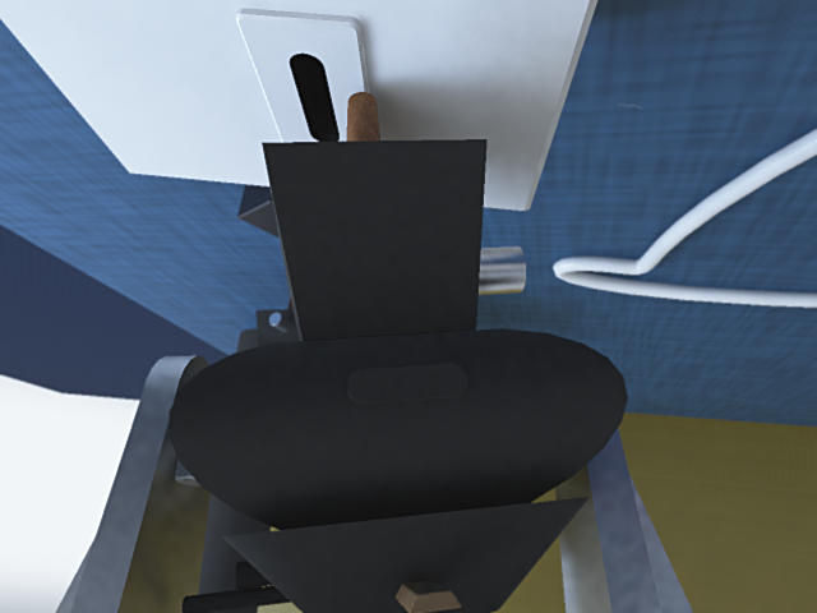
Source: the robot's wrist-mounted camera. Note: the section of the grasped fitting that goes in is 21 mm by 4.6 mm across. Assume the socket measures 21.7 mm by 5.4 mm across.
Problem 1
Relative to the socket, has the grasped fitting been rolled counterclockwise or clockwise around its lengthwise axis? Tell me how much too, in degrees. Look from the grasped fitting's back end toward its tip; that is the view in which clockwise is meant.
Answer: Clockwise, 8 deg

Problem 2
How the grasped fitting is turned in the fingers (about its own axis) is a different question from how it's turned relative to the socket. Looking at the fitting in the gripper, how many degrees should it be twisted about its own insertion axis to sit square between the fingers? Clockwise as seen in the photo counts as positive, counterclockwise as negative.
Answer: -9°

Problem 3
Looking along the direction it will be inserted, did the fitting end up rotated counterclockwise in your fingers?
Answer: No

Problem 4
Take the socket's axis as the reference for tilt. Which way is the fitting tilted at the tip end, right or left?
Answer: Left

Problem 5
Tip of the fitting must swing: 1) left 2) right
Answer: 2

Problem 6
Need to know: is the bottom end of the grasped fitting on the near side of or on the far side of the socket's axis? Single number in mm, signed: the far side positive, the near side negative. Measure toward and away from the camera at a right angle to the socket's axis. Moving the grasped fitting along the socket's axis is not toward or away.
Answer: 3.6

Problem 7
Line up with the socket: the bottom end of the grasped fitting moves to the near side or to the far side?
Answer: Near side

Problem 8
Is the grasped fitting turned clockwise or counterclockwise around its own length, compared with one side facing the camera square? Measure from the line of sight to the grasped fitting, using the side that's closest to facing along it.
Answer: Clockwise

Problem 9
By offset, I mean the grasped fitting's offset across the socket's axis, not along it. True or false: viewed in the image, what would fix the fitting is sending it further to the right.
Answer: False

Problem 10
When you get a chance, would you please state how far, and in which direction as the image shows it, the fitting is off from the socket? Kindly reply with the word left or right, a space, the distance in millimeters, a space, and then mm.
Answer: right 7.8 mm
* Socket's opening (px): (316, 103)
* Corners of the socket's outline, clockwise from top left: (285, 52), (322, 55), (341, 144), (312, 141)
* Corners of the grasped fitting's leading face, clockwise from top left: (348, 92), (376, 92), (369, 164), (345, 165)
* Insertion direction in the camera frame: [0.12, -0.94, 0.33]
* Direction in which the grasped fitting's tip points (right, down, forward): [-0.10, -0.94, 0.32]
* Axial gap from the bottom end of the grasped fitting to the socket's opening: 0.8 mm
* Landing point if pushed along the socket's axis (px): (360, 128)
